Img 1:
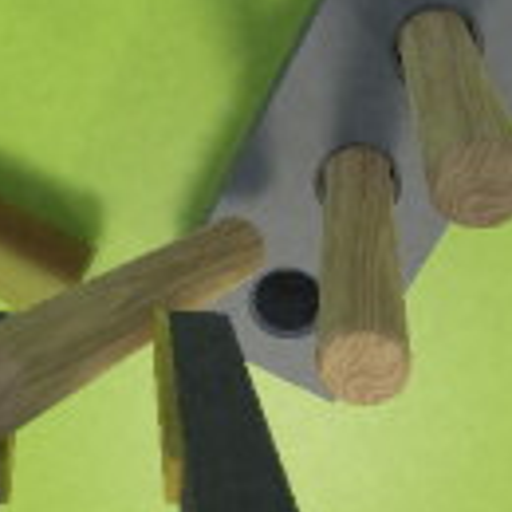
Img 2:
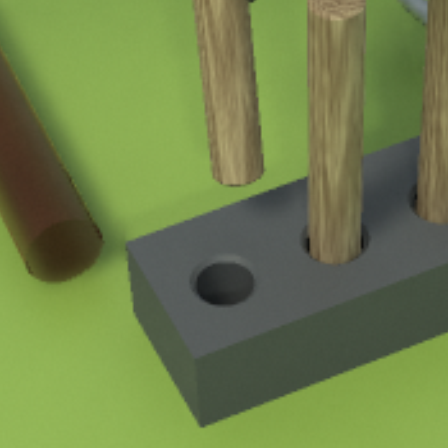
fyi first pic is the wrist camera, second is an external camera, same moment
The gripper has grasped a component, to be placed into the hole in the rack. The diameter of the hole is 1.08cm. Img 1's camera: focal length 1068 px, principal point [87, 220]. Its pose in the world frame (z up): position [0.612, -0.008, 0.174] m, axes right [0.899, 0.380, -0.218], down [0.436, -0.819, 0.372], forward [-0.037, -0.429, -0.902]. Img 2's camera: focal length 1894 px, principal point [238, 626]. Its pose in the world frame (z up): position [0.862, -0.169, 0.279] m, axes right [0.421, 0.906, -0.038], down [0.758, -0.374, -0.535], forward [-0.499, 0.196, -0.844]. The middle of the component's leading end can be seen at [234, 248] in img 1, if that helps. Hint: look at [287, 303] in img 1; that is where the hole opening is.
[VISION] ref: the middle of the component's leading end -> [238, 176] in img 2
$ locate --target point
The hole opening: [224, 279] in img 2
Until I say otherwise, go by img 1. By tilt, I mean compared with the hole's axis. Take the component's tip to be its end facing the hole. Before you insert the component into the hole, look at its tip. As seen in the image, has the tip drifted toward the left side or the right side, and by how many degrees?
The right side, 15 degrees
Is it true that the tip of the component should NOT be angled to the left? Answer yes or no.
no
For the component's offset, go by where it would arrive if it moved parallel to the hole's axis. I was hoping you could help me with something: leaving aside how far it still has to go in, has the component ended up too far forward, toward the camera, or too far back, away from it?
forward
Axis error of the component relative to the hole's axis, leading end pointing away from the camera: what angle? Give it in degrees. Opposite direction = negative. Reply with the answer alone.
10
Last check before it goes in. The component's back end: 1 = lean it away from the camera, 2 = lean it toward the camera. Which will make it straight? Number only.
1
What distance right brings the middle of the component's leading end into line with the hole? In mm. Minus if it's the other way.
9
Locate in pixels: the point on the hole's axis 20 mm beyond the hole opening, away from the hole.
[280, 365]
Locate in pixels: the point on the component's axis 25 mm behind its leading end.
[168, 285]
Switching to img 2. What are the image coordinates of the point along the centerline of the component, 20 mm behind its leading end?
[228, 71]
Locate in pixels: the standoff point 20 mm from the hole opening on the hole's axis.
[219, 200]
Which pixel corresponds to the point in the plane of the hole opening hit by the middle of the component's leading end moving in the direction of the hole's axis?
[240, 218]
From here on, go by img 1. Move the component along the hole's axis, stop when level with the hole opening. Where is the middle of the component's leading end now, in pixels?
[240, 220]
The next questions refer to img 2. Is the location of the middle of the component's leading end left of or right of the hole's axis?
Right
